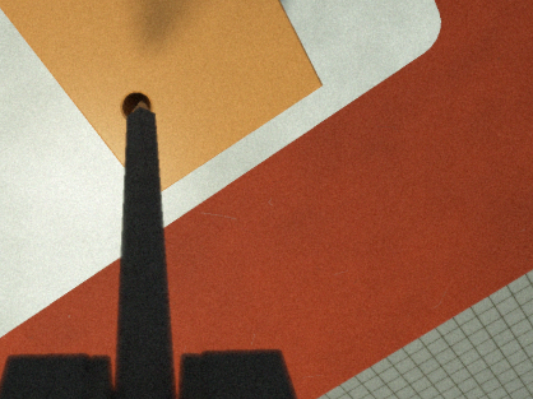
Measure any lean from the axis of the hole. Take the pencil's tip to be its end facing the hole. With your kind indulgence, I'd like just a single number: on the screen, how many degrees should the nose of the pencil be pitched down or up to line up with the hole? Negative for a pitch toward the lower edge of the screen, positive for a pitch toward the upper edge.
-6°
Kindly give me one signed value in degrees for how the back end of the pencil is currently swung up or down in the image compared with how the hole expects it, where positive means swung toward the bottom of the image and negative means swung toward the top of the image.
+6°
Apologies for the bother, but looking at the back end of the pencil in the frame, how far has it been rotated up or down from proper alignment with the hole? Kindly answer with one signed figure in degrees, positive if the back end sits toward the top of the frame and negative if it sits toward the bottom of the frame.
-6°
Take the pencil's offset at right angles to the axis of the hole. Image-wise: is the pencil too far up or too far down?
Too far up
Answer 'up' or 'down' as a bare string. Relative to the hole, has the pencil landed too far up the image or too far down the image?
up
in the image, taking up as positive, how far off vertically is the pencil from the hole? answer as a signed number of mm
+6 mm
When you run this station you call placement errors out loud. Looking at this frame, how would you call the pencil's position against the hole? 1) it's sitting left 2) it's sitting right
2
